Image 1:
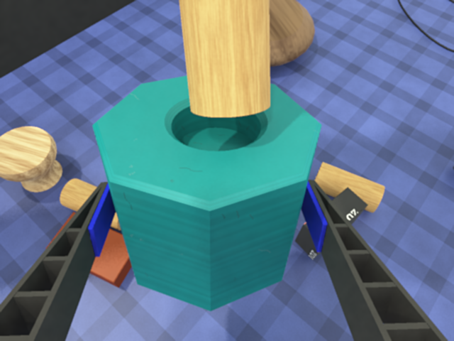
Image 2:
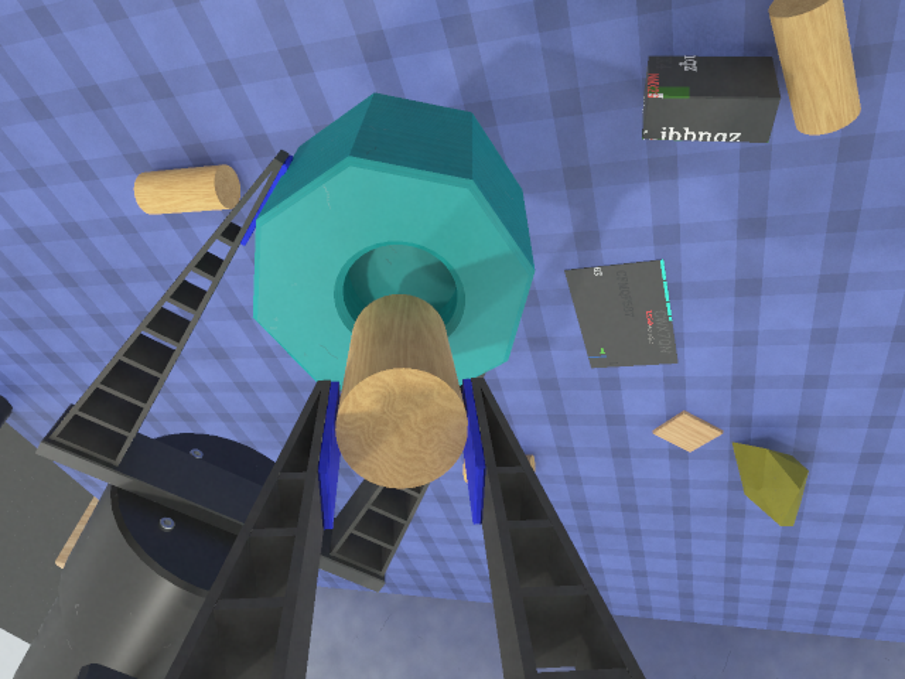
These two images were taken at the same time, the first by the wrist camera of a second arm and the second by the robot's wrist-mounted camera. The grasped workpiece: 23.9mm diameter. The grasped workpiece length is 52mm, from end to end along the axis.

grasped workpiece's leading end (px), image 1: x=230, y=106
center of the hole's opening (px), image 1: x=216, y=119
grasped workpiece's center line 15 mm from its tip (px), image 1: x=227, y=54
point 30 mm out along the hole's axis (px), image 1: x=217, y=25
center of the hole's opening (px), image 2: x=399, y=300
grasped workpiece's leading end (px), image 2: x=399, y=339
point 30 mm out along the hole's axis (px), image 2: x=388, y=372
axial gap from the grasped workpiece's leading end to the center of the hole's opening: 8.1 mm
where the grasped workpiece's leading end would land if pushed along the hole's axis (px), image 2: x=402, y=322
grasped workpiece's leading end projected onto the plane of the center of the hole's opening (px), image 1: x=229, y=128
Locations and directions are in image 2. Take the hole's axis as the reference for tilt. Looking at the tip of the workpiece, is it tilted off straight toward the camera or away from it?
Away
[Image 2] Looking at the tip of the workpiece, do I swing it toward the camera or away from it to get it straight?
Toward
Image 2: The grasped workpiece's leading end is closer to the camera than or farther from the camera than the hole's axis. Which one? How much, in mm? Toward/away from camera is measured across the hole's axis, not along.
6.6 mm farther
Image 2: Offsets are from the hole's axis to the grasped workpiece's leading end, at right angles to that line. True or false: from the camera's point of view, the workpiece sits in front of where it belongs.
False
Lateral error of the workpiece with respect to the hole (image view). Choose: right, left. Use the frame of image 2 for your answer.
Right
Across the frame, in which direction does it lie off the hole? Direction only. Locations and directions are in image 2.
right
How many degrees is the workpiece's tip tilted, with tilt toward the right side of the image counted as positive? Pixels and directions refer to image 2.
-3°
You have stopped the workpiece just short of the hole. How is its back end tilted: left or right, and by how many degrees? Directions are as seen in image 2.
Right, 3°
